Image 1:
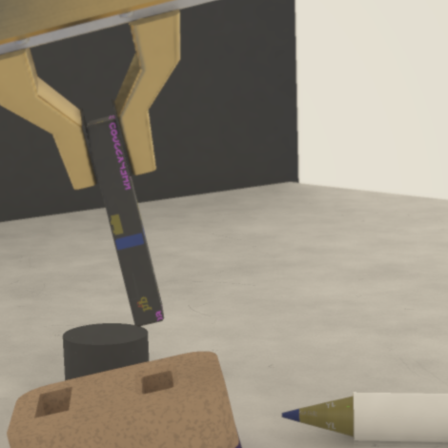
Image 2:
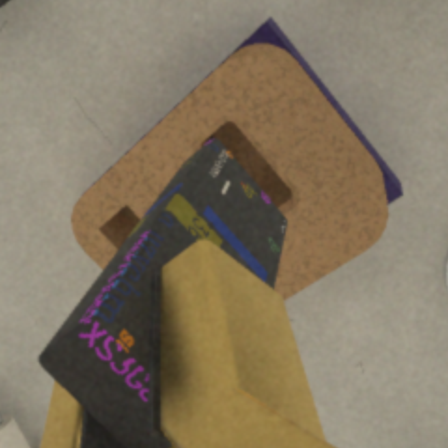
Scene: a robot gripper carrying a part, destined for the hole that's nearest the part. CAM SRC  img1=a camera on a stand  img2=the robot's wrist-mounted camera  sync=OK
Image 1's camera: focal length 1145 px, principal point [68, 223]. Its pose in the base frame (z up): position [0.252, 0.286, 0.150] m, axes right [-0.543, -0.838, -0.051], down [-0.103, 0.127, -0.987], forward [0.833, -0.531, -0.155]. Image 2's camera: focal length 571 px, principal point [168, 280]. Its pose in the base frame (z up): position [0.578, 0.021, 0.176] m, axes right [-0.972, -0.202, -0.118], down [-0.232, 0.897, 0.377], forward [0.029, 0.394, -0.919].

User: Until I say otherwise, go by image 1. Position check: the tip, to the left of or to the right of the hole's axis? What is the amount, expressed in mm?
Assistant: 3.0 mm right
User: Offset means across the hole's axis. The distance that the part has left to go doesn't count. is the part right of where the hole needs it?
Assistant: yes
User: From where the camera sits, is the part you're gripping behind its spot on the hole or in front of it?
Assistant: Behind
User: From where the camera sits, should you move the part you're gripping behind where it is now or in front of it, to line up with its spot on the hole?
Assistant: In front
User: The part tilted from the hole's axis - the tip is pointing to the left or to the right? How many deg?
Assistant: 0°
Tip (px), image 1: [149, 316]
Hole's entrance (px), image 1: [156, 378]
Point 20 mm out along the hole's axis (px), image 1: [142, 325]
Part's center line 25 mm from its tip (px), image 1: [132, 248]
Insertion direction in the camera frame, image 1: [0.24, 0.96, 0.14]
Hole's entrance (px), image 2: [245, 173]
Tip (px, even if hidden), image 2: [235, 193]
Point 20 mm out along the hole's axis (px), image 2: [232, 202]
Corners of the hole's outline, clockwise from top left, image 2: [195, 148], [228, 120], [294, 198], [260, 223]
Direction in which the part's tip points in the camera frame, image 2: [0.26, -0.49, 0.84]
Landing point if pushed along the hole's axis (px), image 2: [249, 161]
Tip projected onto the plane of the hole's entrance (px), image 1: [164, 375]
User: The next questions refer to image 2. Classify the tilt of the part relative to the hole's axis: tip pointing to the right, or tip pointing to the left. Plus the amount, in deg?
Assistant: 0°
